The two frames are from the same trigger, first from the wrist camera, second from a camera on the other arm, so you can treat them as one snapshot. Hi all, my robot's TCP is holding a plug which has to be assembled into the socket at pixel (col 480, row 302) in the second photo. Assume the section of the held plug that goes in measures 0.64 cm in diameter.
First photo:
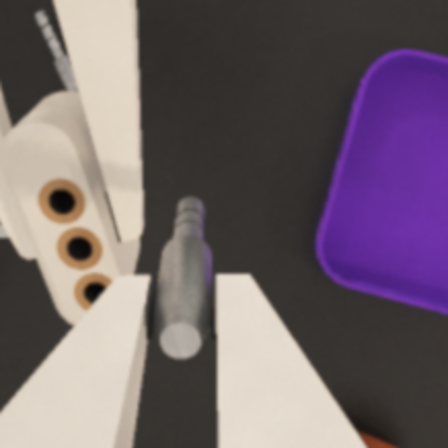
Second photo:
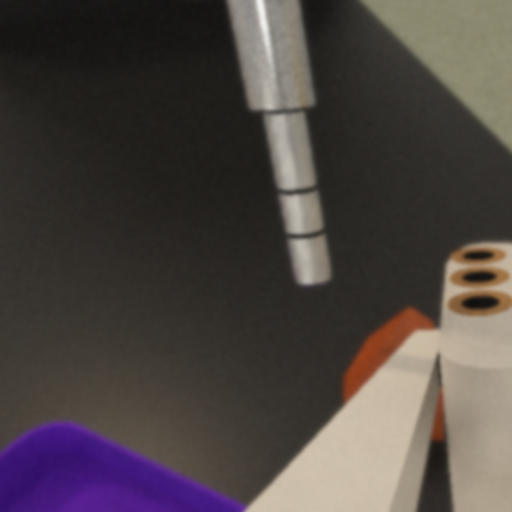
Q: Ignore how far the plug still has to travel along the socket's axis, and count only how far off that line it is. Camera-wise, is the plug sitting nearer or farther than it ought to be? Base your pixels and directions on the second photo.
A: farther
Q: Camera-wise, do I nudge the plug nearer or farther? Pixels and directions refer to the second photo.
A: nearer
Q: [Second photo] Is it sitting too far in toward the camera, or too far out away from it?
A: Too far out away from it
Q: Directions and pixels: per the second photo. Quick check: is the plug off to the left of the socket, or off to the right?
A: It's off to the left.
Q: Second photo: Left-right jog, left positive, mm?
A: -28.2 mm
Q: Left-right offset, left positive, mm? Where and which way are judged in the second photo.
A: 28.2 mm
